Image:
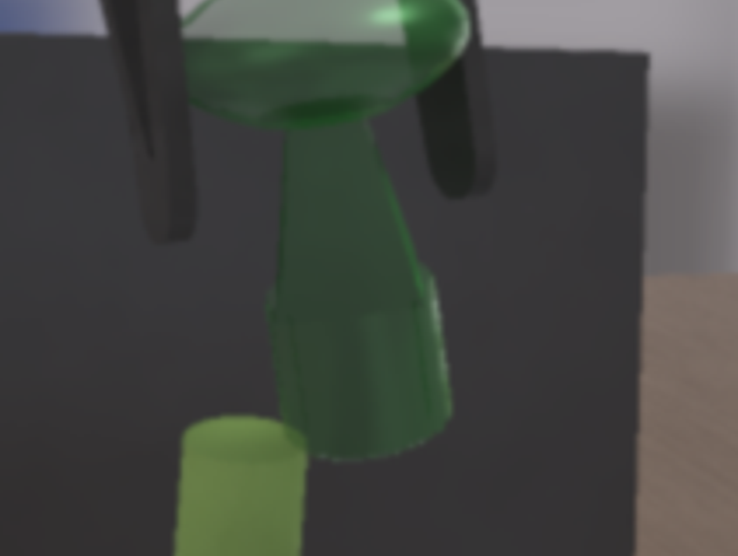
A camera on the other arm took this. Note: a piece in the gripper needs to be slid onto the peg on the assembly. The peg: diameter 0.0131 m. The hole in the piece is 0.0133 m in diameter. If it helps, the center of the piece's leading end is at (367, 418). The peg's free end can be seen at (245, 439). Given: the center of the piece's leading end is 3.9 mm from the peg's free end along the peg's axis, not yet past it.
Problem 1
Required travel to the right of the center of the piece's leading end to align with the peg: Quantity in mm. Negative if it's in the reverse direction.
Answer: -12.8
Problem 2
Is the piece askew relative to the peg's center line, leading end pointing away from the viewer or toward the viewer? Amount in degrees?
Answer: away, 6°
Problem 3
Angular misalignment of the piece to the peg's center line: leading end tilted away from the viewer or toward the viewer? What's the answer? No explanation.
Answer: away
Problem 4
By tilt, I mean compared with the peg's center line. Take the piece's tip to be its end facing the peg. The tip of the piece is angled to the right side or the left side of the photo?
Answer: It is angled to the right side.
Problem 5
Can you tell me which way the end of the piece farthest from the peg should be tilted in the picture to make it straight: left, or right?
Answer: Right
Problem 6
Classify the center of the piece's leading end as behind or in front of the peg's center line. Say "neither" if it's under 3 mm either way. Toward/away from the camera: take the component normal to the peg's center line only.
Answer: neither
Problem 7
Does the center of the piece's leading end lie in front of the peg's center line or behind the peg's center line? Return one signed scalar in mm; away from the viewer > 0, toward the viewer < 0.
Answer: -2.3
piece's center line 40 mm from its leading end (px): (313, 43)
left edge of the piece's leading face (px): (285, 429)
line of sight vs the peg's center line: 70°
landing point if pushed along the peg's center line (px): (365, 456)
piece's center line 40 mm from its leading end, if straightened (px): (392, 36)
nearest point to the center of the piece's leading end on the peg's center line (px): (248, 402)
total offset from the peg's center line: 13.0 mm
